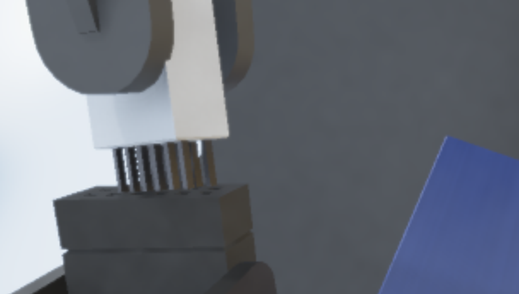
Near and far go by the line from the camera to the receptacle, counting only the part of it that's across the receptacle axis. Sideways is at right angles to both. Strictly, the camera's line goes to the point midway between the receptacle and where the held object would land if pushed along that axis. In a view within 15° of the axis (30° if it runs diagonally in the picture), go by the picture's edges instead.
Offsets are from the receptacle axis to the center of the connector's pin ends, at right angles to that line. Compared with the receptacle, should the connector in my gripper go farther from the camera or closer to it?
It should go farther from the camera.
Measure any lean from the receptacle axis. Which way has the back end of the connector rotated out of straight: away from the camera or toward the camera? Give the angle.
Away from the camera, 9°
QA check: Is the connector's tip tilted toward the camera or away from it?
The tip is tilted 9° toward the camera.
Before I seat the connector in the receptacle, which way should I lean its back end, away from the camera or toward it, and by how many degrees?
Toward the camera, by 9 degrees.
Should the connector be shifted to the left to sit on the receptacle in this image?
Yes
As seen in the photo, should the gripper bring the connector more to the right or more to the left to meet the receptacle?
It should bring it more to the left.
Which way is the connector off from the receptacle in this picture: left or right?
right
